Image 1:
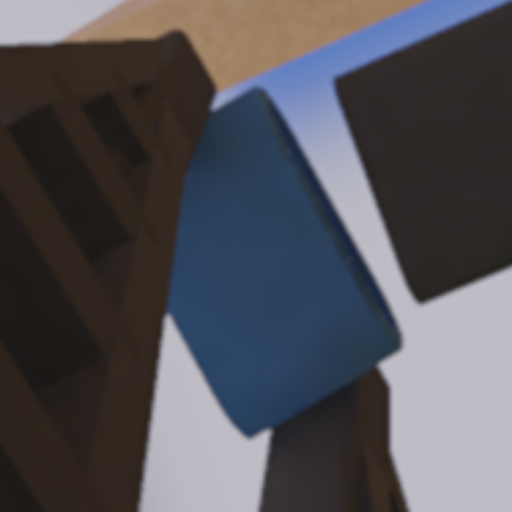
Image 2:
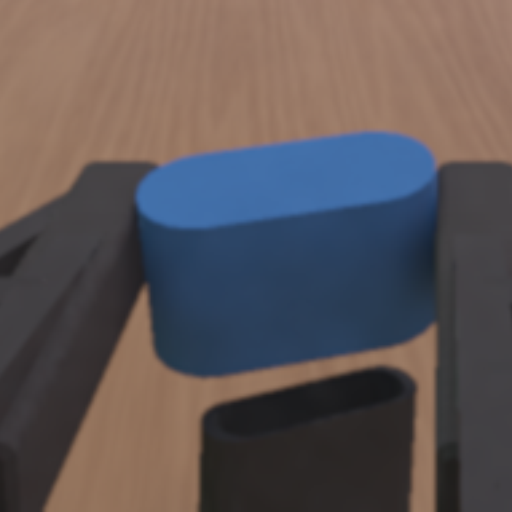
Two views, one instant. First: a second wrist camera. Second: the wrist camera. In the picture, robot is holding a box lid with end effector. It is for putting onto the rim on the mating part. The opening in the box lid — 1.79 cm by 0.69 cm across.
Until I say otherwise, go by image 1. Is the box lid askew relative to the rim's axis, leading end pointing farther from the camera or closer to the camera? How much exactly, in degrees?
7.2° farther
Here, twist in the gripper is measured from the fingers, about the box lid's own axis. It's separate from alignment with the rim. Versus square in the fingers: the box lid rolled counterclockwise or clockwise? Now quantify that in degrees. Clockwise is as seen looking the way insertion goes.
13.8° counterclockwise
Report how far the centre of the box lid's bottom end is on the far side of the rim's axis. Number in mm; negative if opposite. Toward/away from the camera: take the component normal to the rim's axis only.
3.2
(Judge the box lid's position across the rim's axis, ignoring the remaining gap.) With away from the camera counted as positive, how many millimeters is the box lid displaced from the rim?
3.2 mm
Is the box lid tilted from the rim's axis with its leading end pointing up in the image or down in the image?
Up
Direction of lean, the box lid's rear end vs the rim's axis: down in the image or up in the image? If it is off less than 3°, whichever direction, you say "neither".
Down
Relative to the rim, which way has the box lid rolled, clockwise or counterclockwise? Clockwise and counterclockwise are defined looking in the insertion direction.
Clockwise
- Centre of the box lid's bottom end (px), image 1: (331, 213)
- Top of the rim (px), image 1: (377, 188)
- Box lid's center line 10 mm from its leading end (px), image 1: (206, 286)
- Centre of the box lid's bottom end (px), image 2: (298, 322)
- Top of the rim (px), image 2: (312, 401)
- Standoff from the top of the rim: 4.4 mm
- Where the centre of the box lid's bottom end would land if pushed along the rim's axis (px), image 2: (295, 378)
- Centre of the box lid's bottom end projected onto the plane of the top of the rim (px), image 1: (388, 189)
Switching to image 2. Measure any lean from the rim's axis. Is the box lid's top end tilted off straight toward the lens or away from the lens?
Toward the lens, 8.9 degrees.
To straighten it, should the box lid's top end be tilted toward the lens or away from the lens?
Away from the lens, 8.9 degrees.
